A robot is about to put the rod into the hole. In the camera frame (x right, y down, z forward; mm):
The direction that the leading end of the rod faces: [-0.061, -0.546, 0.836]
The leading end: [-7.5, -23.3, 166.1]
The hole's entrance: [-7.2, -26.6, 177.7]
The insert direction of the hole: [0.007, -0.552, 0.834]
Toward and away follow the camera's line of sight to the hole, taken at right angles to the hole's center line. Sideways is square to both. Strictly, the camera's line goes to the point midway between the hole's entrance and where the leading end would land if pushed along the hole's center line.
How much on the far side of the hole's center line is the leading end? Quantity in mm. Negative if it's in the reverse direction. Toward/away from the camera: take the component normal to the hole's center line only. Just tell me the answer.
-4

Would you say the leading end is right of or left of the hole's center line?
left

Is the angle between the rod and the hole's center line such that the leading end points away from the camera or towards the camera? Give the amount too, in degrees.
away, 1°

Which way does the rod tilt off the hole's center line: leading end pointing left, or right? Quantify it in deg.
left, 4°
